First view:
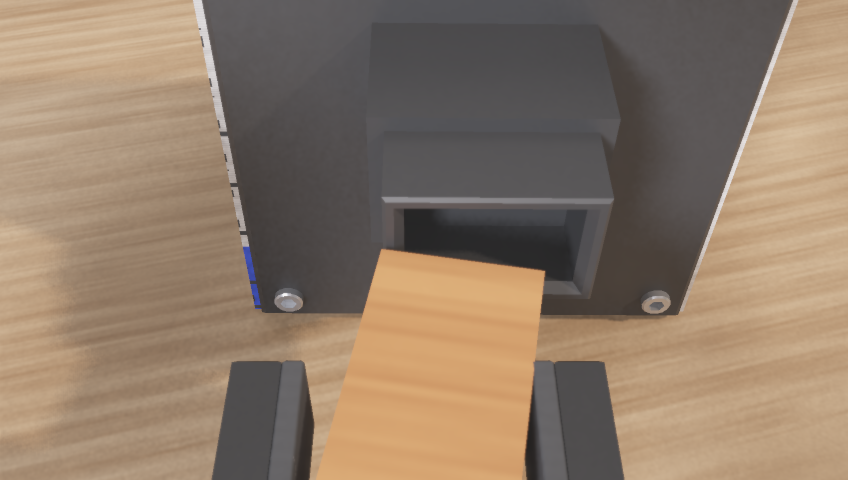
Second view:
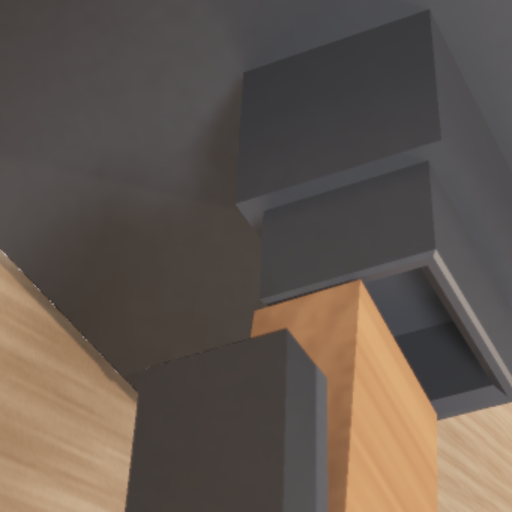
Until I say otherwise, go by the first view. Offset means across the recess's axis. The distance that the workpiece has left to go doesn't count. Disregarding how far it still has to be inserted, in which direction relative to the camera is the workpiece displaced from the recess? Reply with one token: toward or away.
away
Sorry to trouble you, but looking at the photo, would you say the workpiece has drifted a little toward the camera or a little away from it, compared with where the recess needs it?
away
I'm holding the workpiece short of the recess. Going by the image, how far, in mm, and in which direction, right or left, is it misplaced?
4 mm, left
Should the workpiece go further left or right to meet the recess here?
right
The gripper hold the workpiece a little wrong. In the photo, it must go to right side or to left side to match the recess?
Right side
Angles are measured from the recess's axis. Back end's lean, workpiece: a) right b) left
b
